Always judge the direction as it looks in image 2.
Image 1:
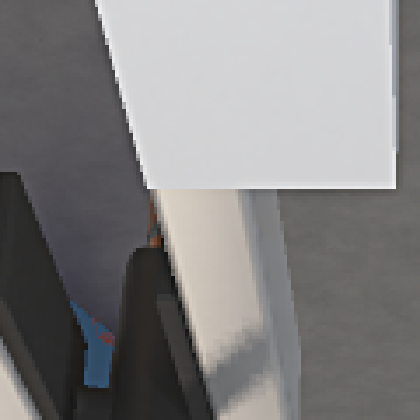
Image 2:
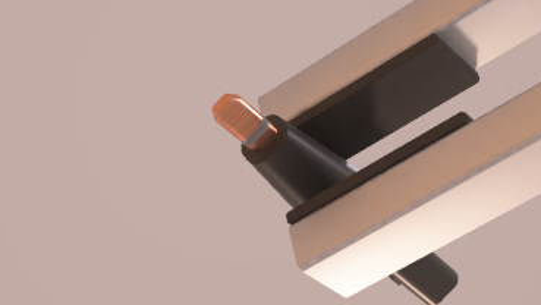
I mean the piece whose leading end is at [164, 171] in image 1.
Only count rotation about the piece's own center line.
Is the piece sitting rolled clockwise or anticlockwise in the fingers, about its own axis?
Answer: anticlockwise
